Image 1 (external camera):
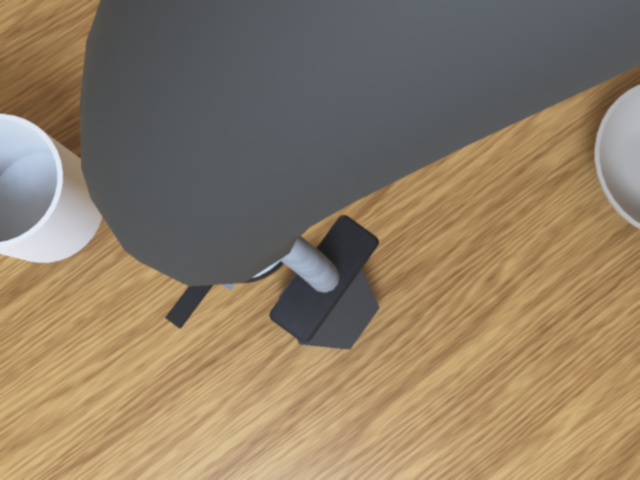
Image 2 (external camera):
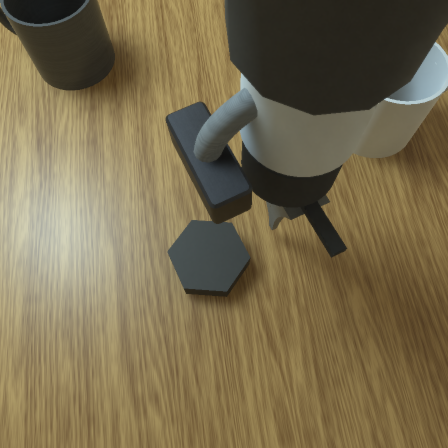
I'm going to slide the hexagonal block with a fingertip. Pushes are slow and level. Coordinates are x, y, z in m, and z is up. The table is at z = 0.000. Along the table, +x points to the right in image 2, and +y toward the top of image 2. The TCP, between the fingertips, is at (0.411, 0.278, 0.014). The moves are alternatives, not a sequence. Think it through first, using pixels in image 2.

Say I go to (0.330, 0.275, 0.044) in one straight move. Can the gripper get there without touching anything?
Path of the gripper's tip: (272, 227) to (174, 217)
Height above the table: 0.014 m to 0.044 m
Nothing is in the way.
Answer: Yes.

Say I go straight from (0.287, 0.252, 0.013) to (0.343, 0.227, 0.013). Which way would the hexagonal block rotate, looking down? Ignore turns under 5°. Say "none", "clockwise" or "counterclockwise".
Center of mass: (209, 257)
Path: (126, 257) to (192, 286)
Looking along the push, its line passes 0.029 m right of the center of mass.
Pushing on the right turns it counterclockwise.
Answer: counterclockwise

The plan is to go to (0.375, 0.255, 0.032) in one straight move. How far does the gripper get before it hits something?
Path of the gripper's tip: (272, 227) to (231, 245)
Height above the table: 0.014 m to 0.032 m
Nothing is in the way.
Answer: All the way

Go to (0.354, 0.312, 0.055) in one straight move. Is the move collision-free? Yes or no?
Path of the gripper's tip: (272, 227) to (204, 170)
Height above the table: 0.014 m to 0.055 m
Nothing is in the way.
Answer: Yes

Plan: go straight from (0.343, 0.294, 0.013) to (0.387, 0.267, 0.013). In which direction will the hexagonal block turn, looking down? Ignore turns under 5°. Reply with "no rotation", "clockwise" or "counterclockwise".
Center of mass: (209, 257)
Path: (193, 211) to (244, 240)
Looking along the push, its line passes 0.028 m left of the center of mass.
Pushing on the left turns it clockwise.
Answer: clockwise

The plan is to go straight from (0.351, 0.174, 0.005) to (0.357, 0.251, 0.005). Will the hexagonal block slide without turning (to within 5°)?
Center of mass: (209, 257)
Path: (200, 354) to (209, 260)
The line of the push goes through the center of mass.
That leaves almost no lever to turn it.
Answer: Yes.
